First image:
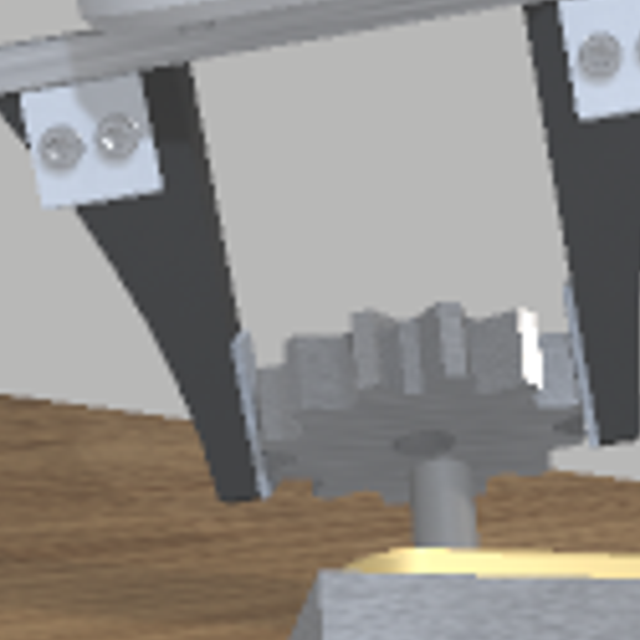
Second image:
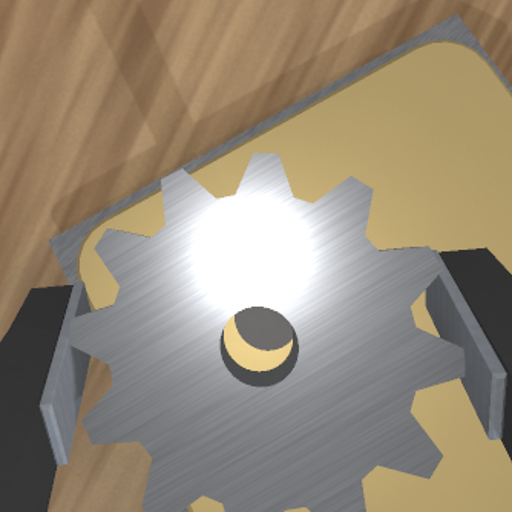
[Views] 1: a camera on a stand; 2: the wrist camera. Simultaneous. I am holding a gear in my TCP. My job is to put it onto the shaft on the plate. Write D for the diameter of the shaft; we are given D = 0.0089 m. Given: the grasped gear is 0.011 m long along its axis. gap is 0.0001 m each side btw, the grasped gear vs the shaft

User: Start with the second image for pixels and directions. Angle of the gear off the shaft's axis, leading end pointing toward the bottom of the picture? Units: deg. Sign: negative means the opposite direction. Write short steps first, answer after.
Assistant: Leading end at x=258, y=335
10 mm back along its center line: x=258, y=345
If it were straight, that would be at x=258, y=338
The difference has a component of 7.3 px toward the bottom of the picture
At about 8.74 px/mm, that's 7.3 / 8.74 = 0.8 mm
Its tail end leans asin(0.8 / 10) = 5° that way, so its leading end points toward the top of the picture
Answer: -5
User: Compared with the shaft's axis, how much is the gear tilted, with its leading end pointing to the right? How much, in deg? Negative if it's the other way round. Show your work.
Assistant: Leading end at x=258, y=335
10 mm back along its center line: x=258, y=345
If it were straight, that would be at x=258, y=338
The difference has a component of 0.3 px to the right
At about 8.48 px/mm, that's 0.3 / 8.48 = 0.0 mm
Its tail end leans asin(0.0 / 10) = 0° that way
Answer: 0
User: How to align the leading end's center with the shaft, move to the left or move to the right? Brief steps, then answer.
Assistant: Leading end at x=258, y=335, shaft at x=266, y=317
Gap along the axis ≈ 3.9 mm
Pushed straight on, it lands at x=258, y=334
Its miss has a component of 9.3 px to the left
Scale that way ≈ 7.28 px/mm
Offset = 9.3 / 7.28 = 1.3 mm
Answer: Right
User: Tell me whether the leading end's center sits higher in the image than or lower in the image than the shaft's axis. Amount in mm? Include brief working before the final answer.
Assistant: Leading end at x=258, y=335, shaft at x=266, y=317
Gap along the axis ≈ 3.9 mm
Pushed straight on, it lands at x=258, y=334
Its miss has a component of 17.5 px toward the bottom of the picture
Scale that way ≈ 7.45 px/mm
Offset = 17.5 / 7.45 = 2.3 mm
Answer: 2.3 mm lower
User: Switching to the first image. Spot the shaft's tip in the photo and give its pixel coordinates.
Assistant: x=439, y=473
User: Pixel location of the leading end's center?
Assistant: x=424, y=443
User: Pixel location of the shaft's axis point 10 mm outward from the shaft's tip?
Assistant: x=434, y=410
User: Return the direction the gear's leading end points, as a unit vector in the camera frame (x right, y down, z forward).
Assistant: [0.10, 0.91, -0.39]
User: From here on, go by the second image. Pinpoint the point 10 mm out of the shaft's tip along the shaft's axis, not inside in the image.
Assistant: x=267, y=317
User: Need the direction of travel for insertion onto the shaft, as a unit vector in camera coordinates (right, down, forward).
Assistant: [0.14, 0.24, 0.96]
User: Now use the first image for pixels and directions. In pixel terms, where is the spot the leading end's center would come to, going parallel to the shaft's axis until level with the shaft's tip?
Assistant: x=426, y=468
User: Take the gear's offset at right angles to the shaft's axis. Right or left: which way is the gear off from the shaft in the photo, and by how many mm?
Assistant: Left, 1.8 mm
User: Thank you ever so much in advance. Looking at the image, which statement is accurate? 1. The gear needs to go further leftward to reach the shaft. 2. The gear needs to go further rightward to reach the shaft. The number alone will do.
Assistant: 2
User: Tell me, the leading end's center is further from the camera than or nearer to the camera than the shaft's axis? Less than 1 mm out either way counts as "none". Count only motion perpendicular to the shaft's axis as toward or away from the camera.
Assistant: Nearer
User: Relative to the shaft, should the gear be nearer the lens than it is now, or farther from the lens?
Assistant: Farther
